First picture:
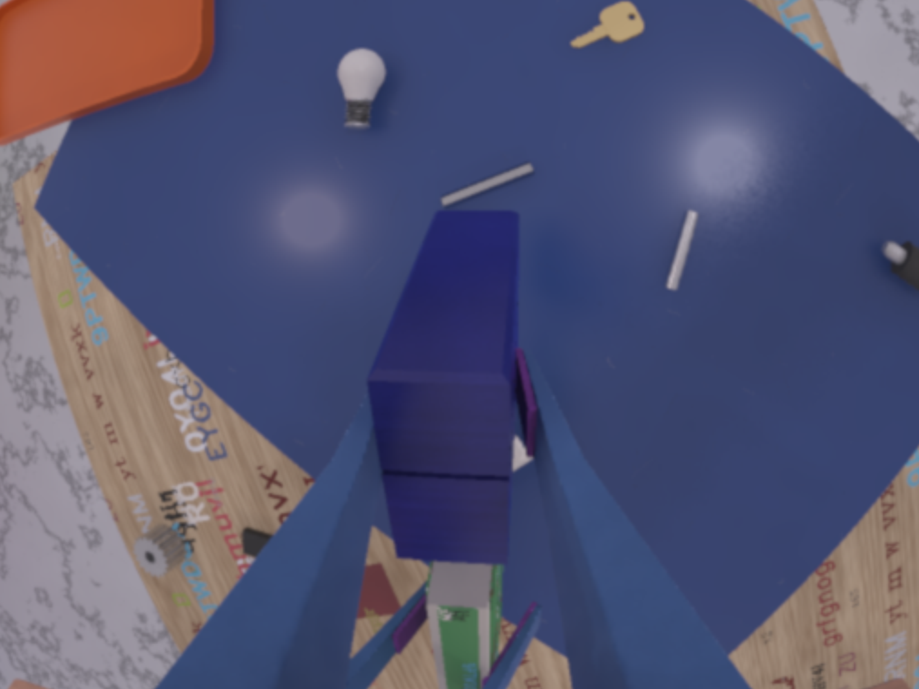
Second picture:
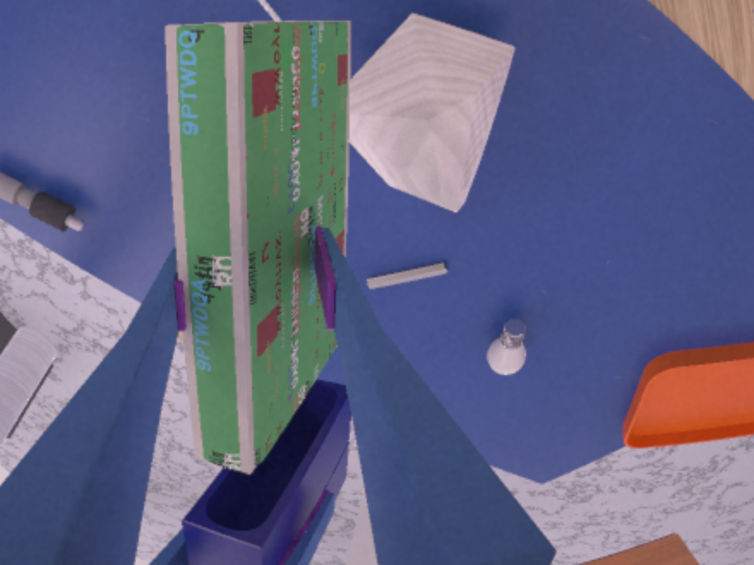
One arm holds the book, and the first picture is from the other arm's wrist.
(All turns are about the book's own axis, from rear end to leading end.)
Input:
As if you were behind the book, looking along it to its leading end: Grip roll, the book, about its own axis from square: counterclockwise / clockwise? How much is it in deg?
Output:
25 deg clockwise

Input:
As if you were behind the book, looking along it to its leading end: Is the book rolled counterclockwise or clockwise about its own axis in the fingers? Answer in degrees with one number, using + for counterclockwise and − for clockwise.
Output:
-25

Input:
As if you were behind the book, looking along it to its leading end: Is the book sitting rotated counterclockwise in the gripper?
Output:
no
